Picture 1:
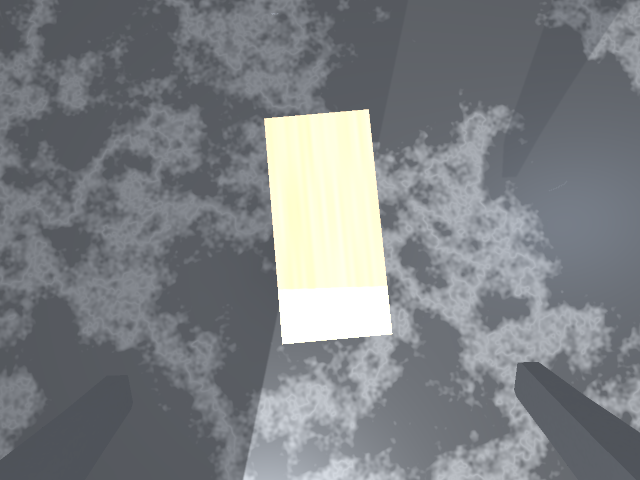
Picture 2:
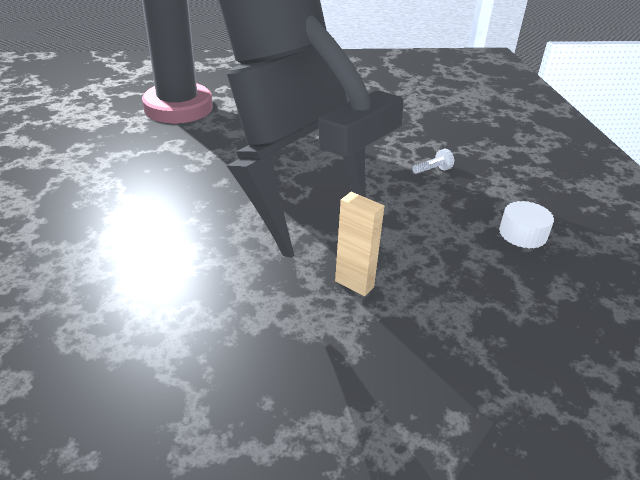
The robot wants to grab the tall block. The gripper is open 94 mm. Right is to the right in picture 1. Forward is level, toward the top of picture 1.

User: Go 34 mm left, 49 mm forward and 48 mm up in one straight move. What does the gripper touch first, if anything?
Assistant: Nothing
